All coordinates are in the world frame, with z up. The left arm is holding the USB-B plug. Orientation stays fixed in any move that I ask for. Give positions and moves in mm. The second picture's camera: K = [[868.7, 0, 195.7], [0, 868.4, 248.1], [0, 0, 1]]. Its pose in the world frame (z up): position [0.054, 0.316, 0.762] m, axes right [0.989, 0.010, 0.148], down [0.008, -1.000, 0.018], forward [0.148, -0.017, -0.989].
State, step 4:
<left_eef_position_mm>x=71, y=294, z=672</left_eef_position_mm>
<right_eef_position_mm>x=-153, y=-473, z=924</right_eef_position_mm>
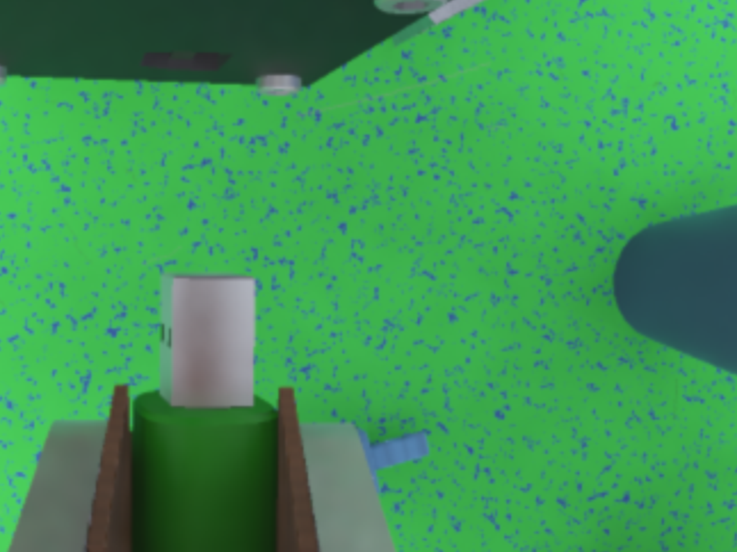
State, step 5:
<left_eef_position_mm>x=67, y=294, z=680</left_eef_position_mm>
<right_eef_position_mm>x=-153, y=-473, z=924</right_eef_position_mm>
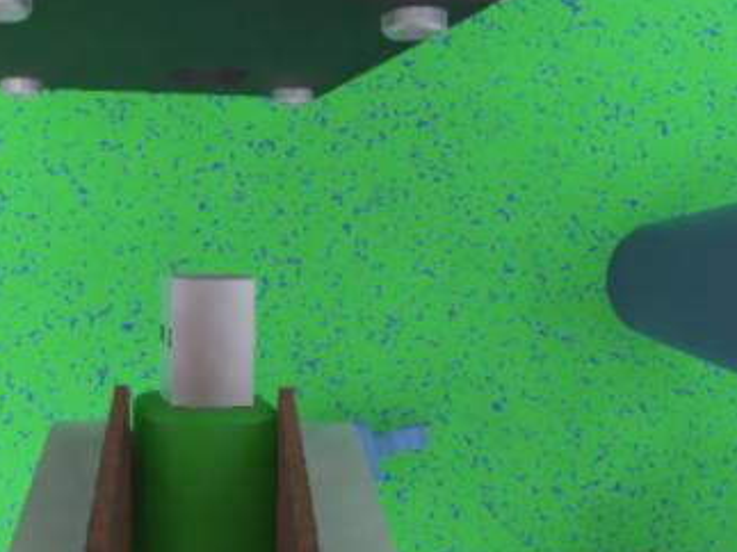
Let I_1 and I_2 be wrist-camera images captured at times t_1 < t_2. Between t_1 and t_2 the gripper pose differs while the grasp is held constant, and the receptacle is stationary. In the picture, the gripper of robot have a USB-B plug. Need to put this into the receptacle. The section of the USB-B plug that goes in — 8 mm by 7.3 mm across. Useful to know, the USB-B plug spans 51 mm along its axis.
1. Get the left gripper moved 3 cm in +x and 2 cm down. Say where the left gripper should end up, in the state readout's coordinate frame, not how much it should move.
x=97, y=294, z=660

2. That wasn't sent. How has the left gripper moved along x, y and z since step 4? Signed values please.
x=-4, y=0, z=8
